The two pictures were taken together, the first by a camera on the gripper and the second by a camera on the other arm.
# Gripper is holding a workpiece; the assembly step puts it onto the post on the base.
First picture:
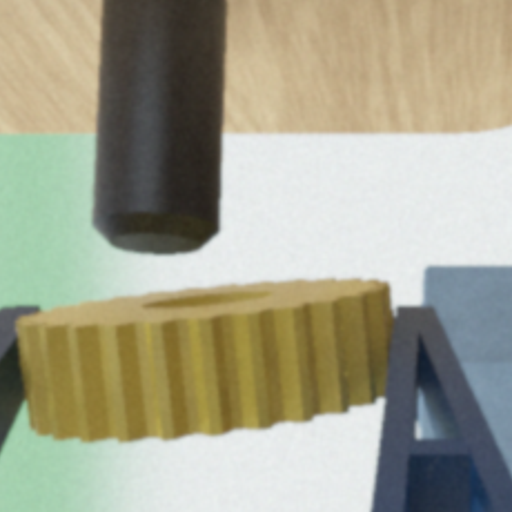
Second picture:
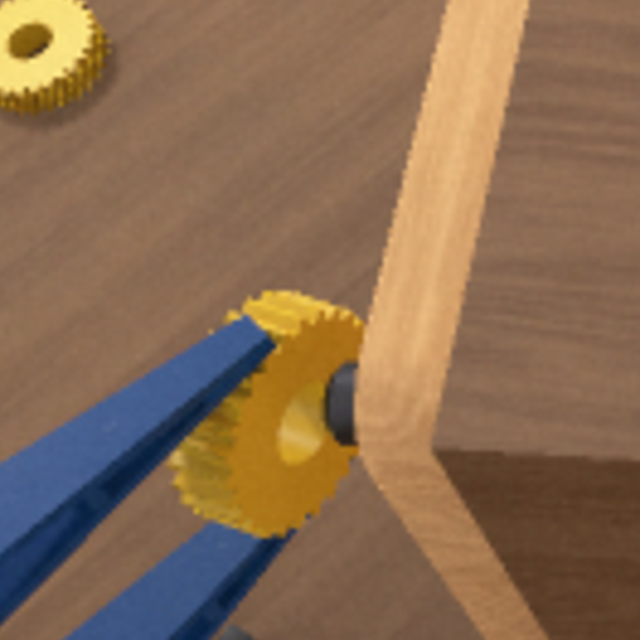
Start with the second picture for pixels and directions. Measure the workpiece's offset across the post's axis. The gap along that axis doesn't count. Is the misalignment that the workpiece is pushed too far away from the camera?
Yes
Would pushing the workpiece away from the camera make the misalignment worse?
Yes
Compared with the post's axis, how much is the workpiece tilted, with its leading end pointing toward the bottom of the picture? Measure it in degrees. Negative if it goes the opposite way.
14
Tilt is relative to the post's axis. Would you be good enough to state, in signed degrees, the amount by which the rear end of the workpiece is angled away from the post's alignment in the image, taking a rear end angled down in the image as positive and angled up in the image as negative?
-14°
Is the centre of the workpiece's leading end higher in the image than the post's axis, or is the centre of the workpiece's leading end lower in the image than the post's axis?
Lower
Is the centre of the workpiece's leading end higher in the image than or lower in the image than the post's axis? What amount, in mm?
3.1 mm lower
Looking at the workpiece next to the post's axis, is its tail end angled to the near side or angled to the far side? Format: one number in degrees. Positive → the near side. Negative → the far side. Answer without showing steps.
-12
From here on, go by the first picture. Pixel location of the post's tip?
(155, 245)
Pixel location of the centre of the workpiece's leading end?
(207, 299)
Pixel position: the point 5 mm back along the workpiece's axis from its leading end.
(213, 353)
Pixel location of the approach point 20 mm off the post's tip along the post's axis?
(147, 460)
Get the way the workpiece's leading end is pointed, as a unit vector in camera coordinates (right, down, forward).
[-0.09, -0.99, -0.13]
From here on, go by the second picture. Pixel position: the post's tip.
(334, 402)
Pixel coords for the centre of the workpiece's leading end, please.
(306, 422)
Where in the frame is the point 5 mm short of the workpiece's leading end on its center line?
(277, 412)
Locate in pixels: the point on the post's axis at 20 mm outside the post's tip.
(196, 394)
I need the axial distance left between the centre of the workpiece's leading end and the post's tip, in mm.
5.4
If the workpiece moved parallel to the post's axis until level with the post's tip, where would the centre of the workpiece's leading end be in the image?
(343, 424)
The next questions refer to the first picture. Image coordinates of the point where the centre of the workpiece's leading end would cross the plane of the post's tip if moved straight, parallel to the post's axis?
(209, 242)
